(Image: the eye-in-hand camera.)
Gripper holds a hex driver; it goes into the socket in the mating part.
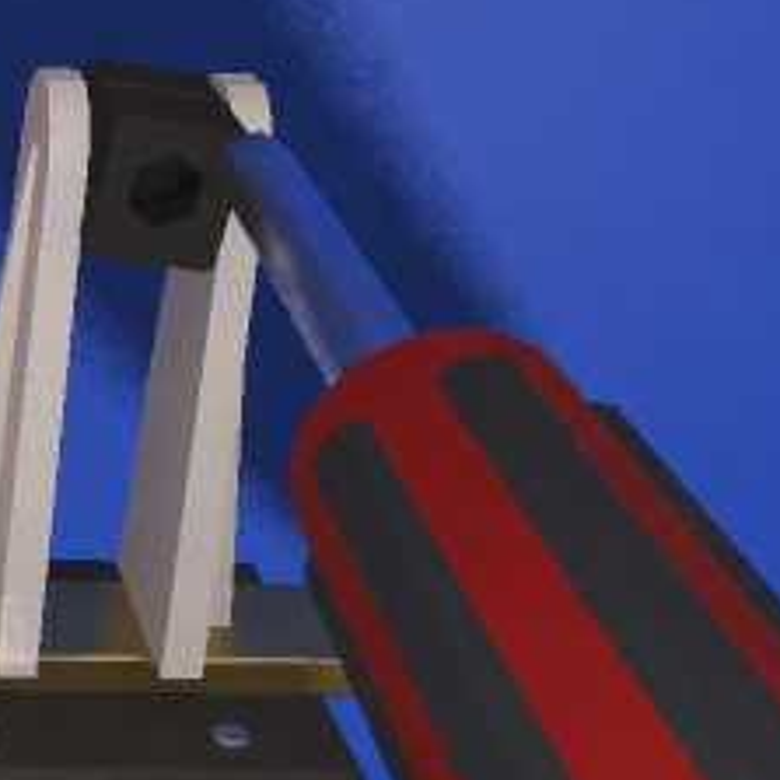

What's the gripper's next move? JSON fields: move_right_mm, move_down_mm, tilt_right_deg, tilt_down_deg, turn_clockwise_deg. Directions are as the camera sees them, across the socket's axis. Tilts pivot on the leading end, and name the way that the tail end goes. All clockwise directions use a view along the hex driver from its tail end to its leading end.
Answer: {"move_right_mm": -9.0, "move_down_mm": 3.5, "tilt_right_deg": 3, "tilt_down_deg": 0, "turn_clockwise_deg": 7}
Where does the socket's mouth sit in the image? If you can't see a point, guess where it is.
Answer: [167, 195]
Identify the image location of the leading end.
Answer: [252, 164]
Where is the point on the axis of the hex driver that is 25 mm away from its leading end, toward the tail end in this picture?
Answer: [303, 247]
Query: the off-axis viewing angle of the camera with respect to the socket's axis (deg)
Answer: 24 degrees
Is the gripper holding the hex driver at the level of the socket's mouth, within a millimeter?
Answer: yes
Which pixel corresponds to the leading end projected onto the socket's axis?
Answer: [168, 196]
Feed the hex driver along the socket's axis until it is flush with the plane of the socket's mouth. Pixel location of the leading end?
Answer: [251, 163]
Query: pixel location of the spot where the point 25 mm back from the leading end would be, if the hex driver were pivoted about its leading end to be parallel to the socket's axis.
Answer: [314, 249]
